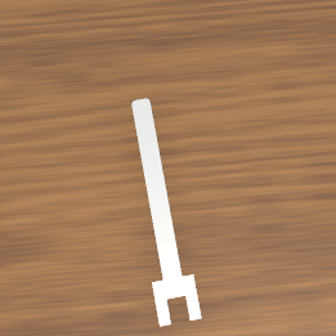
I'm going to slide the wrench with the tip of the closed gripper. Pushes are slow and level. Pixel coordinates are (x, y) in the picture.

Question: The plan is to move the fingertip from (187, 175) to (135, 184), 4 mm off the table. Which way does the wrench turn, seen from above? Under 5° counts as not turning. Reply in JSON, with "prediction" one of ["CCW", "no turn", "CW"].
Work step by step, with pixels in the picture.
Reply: In the picture, it goes mostly left.
The center of mass is at (162, 219).
The push's line passes above the center of mass.
Pushing left, above the center of mass, turns it counterclockwise.
Answer: {"prediction": "CCW"}
